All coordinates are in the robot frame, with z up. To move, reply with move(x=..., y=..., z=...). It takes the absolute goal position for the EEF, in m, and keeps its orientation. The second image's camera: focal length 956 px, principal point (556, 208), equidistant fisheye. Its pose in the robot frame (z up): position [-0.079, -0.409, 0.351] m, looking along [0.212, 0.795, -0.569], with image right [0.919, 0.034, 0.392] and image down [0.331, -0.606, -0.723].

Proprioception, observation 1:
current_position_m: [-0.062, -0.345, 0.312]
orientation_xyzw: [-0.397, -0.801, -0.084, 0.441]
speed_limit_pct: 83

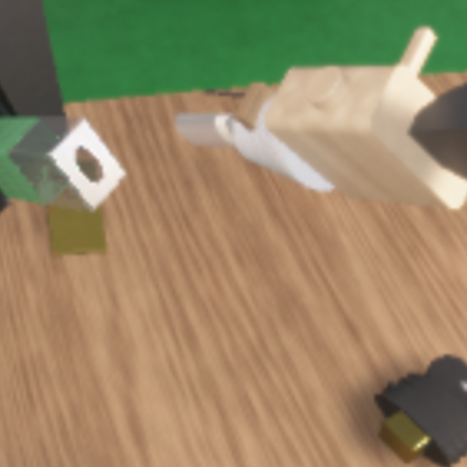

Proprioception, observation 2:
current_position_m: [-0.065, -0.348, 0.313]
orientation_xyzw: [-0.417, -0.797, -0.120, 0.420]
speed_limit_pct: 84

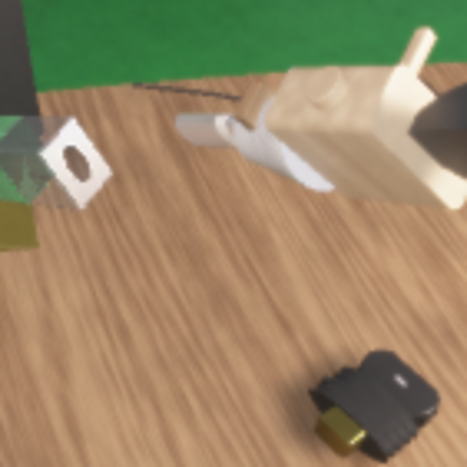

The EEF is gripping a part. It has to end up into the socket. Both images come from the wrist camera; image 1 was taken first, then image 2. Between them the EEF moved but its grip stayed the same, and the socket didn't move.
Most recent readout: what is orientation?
[-0.417, -0.797, -0.120, 0.420]
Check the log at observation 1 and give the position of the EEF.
[-0.062, -0.345, 0.312]
